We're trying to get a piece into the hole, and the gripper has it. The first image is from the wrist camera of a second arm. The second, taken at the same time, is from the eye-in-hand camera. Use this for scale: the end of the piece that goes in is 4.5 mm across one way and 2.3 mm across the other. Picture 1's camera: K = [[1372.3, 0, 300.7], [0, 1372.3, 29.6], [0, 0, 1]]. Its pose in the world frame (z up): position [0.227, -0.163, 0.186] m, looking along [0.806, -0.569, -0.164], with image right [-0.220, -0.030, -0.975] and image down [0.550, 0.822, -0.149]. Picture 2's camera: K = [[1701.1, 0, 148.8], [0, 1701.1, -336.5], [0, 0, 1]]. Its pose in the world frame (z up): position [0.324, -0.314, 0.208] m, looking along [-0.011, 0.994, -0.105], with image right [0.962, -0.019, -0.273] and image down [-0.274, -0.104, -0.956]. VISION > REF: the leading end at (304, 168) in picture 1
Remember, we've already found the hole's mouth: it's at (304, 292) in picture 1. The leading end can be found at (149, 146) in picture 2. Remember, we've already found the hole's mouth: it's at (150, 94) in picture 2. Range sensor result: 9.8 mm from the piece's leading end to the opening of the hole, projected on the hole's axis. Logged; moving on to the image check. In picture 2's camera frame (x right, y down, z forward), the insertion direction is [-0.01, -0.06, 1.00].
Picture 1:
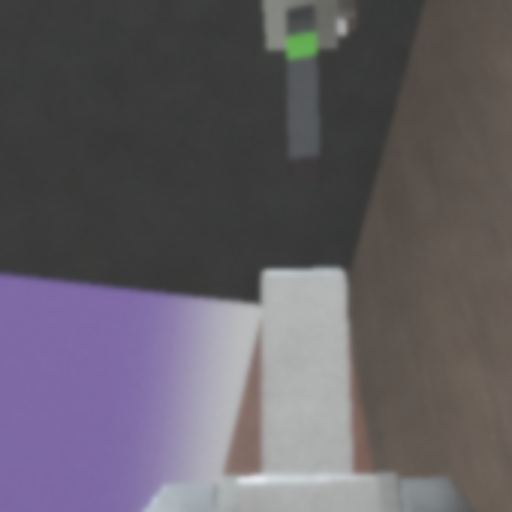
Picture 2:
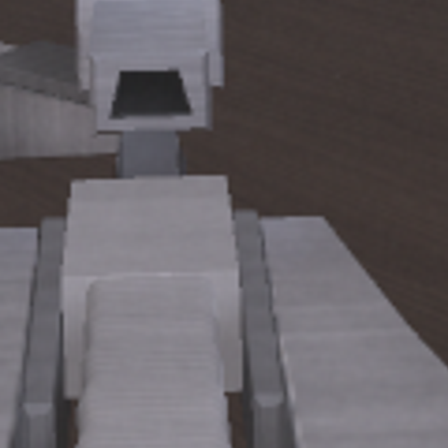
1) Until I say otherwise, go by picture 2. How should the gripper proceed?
It's lined up and straight, so guide it straight in.
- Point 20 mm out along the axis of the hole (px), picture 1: (299, 54)
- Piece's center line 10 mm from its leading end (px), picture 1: (302, 56)
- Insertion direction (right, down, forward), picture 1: [0.02, 0.83, -0.56]
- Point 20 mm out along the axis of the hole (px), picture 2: (152, 204)
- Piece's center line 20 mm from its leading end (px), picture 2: (151, 280)
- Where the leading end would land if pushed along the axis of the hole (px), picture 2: (149, 97)
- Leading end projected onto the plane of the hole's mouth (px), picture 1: (307, 291)
